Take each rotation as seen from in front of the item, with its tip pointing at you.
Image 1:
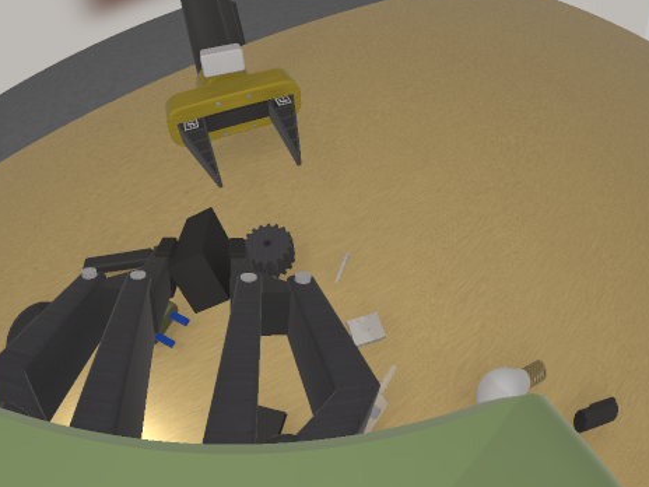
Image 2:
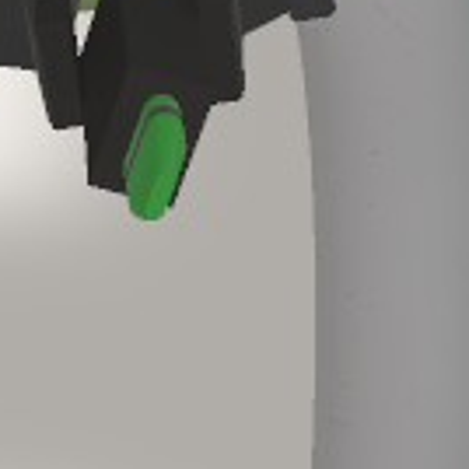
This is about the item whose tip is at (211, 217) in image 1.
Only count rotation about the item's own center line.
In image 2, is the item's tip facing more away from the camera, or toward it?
Toward

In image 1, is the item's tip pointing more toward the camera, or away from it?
Away

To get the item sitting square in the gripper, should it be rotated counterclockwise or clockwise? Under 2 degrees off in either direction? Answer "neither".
Counterclockwise

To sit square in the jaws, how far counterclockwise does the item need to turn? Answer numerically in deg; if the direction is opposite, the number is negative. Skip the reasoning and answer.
27
